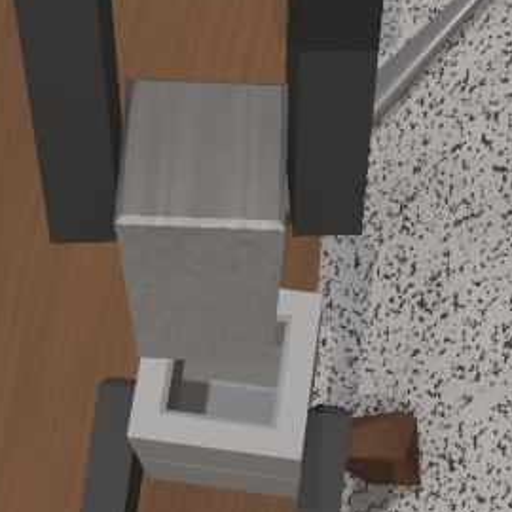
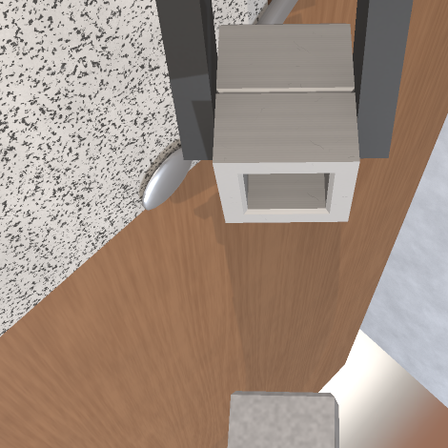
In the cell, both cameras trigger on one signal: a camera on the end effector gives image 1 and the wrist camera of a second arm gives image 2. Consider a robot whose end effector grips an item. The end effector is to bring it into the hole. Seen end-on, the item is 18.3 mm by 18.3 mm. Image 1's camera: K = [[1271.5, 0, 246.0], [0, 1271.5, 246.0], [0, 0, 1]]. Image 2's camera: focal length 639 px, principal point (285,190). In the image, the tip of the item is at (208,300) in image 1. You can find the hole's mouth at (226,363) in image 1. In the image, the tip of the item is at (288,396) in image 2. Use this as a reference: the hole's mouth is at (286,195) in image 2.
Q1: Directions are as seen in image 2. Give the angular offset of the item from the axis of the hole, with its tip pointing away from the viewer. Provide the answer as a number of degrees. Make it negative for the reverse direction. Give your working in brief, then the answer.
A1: If it were straight, the item would be seen about 81° from end-on
It's seen about 85° from end-on
Its rear end leans 85 - 81 = 4° away from the viewer, so its tip points toward the viewer
Answer: -4
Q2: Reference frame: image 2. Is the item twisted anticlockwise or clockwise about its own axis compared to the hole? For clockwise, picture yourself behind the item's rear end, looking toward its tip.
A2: Anticlockwise
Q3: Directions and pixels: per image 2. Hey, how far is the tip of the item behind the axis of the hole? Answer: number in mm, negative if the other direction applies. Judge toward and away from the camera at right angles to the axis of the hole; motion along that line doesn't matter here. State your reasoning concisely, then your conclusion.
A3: Image 2: tip at (288,396), hole at (286,195)
Image 1: tip at (208,300), hole at (226,363)
Let g be the gap along the axis, d the offset away from image 2's camera, and s the offset to the right in image 2
s ≈ 0.0 mm
In image 2 it looks 38.0 mm out along the axis: 0.9 g + 0.44 d = 38.0
In image 1 it looks 9.2 mm out along the axis: 0.28 g + 0.91 d + 0.29 s = 9.2
Solving: g = 43.9 mm, d = -3.4 mm
Answer: -3.4
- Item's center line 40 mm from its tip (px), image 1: (204,165)
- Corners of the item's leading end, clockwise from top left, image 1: (152,243), (269,248), (266,358), (144,354)
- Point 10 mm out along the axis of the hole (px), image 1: (223,347)
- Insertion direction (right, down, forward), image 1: [0.03, 0.37, 0.93]
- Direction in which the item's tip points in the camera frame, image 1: [-0.02, 0.42, 0.91]
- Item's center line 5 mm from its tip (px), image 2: (287,424)
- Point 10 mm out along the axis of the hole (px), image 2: (286,236)
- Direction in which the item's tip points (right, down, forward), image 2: [0.03, -0.92, 0.39]
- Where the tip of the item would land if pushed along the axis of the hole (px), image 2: (286,188)
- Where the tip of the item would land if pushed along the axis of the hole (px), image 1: (223,383)
